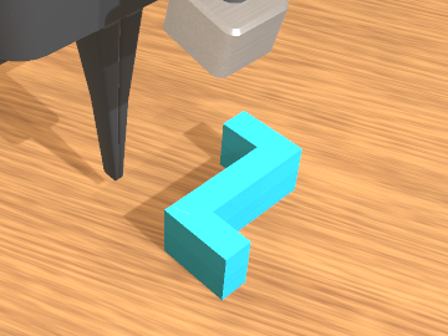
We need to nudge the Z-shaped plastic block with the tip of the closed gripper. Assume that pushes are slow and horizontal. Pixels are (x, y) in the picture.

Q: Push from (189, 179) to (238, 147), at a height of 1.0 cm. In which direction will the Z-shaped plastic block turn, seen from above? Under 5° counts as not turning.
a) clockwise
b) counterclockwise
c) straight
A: a
